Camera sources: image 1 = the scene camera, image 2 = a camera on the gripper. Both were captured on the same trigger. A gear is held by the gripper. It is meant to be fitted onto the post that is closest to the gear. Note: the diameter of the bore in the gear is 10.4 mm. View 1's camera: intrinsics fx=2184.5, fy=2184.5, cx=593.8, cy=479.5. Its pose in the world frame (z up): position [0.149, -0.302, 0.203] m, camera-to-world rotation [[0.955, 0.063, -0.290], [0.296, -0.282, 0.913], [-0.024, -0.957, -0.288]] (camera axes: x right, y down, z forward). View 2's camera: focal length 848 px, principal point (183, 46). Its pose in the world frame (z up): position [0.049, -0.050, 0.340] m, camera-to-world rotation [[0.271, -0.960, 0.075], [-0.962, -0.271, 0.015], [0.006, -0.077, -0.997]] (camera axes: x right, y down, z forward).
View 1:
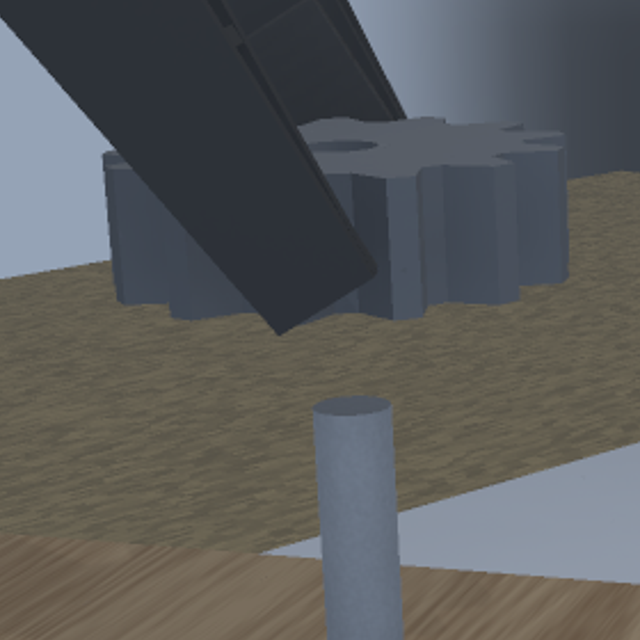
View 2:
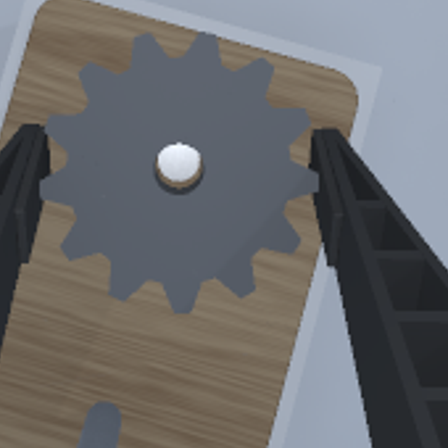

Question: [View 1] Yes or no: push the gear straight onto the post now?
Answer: Yes. It's lined up and straight, so guide it straight on.
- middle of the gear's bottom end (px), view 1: (344, 275)
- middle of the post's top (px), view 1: (351, 405)
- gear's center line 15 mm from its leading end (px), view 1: (337, 156)
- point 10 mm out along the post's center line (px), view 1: (347, 329)
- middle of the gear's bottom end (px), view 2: (179, 164)
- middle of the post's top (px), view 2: (178, 160)
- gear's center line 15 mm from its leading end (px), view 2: (178, 169)
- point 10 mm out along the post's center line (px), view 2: (178, 162)
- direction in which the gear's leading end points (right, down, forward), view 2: [0.00, 0.08, 1.00]
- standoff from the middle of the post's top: 17 mm
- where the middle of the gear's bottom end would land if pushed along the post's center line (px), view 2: (179, 160)
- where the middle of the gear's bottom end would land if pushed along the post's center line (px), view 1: (351, 405)
